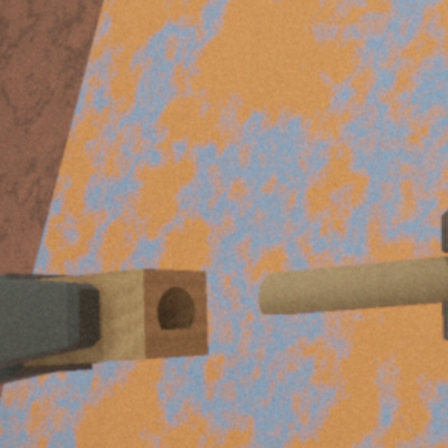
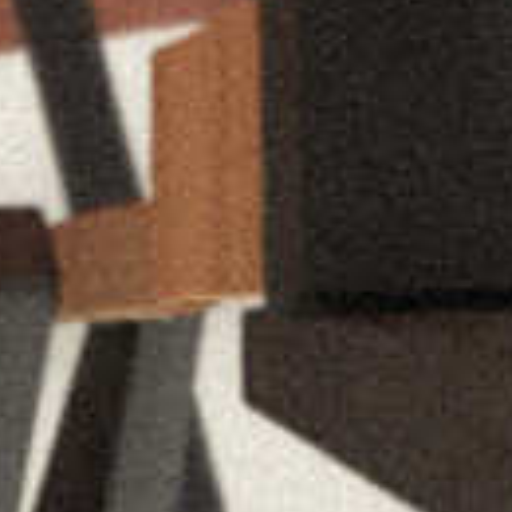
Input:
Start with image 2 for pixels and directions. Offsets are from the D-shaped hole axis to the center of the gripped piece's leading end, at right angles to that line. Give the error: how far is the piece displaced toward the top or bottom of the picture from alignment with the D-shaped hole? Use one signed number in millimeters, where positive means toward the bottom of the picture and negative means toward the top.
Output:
+4.1 mm
